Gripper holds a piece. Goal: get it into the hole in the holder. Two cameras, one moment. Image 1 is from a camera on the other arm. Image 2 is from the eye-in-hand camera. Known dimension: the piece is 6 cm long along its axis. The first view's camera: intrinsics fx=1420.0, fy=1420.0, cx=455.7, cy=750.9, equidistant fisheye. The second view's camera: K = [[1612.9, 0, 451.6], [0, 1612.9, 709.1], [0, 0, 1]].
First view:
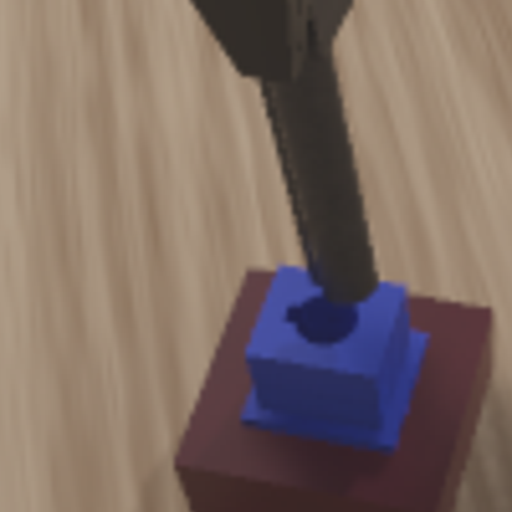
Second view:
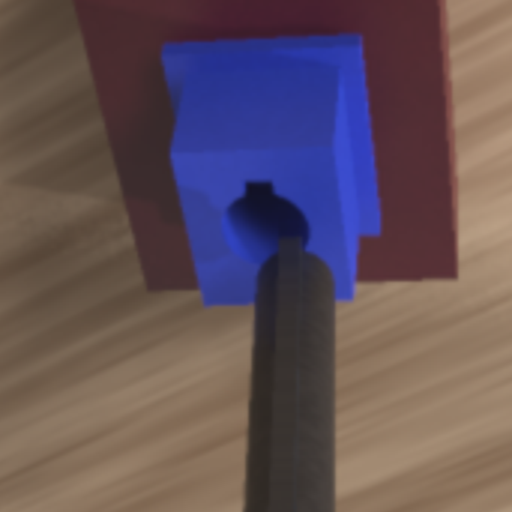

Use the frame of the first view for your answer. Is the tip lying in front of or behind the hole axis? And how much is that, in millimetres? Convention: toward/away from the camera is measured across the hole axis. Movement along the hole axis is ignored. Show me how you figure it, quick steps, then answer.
The first view: tip at (350, 286), hole at (326, 318)
The second view: tip at (295, 281), hole at (265, 230)
Let g be the gap along the axis, d the offset away from the first view's camera, and s the offset to the right in the first view
s ≈ 3.7 mm
In the first view it looks 3.7 mm out along the axis: 0.59 g + 0.8 d - 0.01 s = 3.7
In the second view it looks 4.3 mm out along the axis: 0.6 g - 0.48 d + 0.64 s = 4.3
Solving: g = 4.4 mm, d = 1.4 mm
Answer: 1.4 mm behind
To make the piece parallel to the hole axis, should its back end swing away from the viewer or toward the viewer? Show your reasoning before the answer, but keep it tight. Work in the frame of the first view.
Tip at (350, 286)
30 mm back along its center line: (311, 113)
If it were straight, that would be at (330, 127)
The difference has a component of 18.4 px away from the viewer
At about 6.17 px/mm, that's 18.4 / 6.17 = 3.0 mm
Its back end leans asin(3.0 / 30) = 6° that way, so its tip points toward the viewer
Answer: toward
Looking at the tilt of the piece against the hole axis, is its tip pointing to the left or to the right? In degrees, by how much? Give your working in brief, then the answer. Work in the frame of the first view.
Tip at (350, 286)
30 mm back along its center line: (311, 113)
If it were straight, that would be at (330, 127)
The difference has a component of 16.8 px to the left
At about 8.93 px/mm, that's 16.8 / 8.93 = 1.9 mm
Its back end leans asin(1.9 / 30) = 4° that way, so its tip points to the right
Answer: 4° right
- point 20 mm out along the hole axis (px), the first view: (311, 222)
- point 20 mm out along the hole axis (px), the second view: (247, 367)
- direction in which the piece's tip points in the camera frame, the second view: [-0.05, -0.73, 0.68]
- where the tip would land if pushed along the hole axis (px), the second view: (298, 253)
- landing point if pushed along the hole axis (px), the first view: (353, 305)
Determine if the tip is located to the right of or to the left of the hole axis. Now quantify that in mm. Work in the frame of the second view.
3.4 mm right
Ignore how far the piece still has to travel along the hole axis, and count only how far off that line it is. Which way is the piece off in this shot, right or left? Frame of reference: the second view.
It's off to the right.
